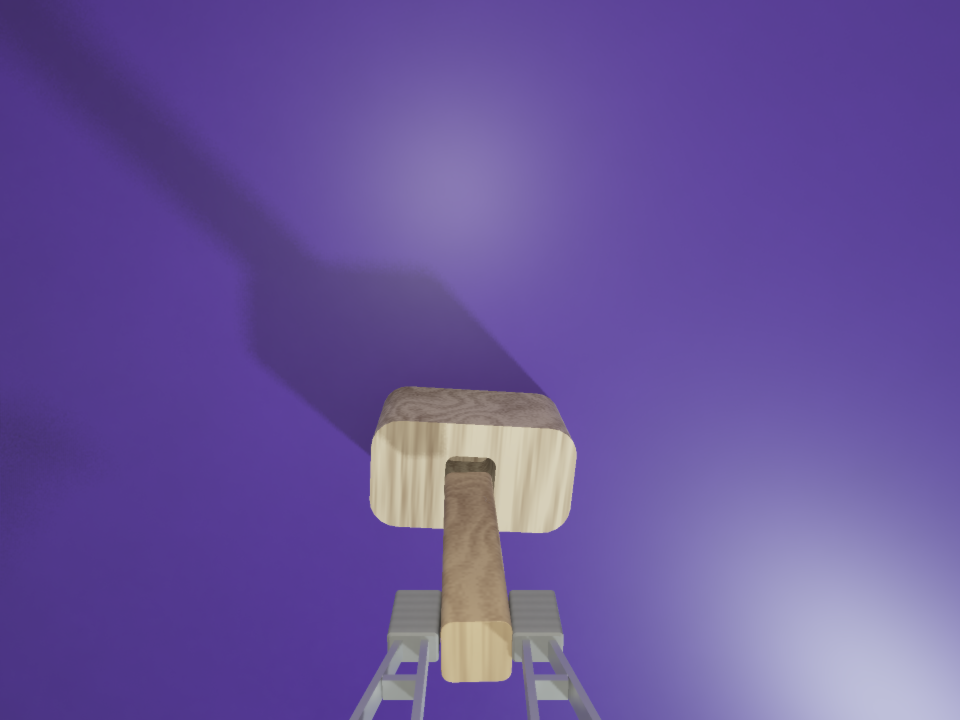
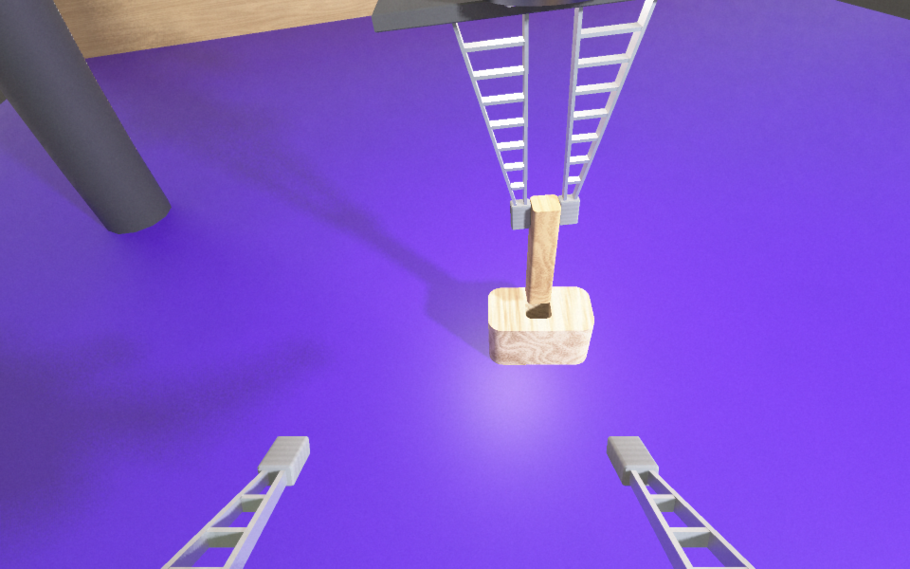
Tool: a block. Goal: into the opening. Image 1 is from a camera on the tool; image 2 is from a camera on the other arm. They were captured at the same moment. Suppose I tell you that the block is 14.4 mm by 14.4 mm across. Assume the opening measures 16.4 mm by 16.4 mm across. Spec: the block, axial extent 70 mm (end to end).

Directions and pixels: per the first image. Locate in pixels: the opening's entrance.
(469, 480)
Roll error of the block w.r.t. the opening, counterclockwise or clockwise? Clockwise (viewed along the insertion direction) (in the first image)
counterclockwise
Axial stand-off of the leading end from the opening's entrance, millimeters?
12 mm
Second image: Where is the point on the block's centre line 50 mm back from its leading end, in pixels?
(542, 233)
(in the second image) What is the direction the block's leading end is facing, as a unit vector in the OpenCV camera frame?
[0.07, 0.70, 0.71]
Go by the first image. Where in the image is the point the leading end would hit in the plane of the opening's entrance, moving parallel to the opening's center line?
(467, 477)
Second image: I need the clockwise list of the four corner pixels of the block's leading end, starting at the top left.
(524, 287), (547, 286), (551, 303), (527, 304)
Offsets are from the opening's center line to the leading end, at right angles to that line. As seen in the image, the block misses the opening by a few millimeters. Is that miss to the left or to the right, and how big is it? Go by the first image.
To the left, 1 mm
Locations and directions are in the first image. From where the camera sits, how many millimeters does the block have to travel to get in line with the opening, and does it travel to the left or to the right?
1 mm, to the right
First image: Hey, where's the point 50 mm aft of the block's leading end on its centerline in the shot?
(473, 592)
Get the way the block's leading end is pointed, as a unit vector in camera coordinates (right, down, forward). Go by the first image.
[-0.03, -0.27, 0.96]
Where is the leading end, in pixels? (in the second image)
(537, 295)
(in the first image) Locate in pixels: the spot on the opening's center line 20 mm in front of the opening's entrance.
(471, 509)
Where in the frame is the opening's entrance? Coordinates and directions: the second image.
(538, 308)
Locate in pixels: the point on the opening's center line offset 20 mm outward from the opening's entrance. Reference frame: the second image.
(539, 287)
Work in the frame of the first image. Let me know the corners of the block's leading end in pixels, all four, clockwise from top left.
(444, 472), (491, 471), (491, 514), (445, 515)
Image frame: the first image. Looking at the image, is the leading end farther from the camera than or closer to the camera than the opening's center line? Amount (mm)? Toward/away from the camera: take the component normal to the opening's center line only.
closer, 1 mm
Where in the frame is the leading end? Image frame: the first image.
(468, 493)
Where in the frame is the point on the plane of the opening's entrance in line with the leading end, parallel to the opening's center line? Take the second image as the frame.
(536, 307)
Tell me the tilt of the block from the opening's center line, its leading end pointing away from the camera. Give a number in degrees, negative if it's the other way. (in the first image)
0
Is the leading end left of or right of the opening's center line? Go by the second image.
left
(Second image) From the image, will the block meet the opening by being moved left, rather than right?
No
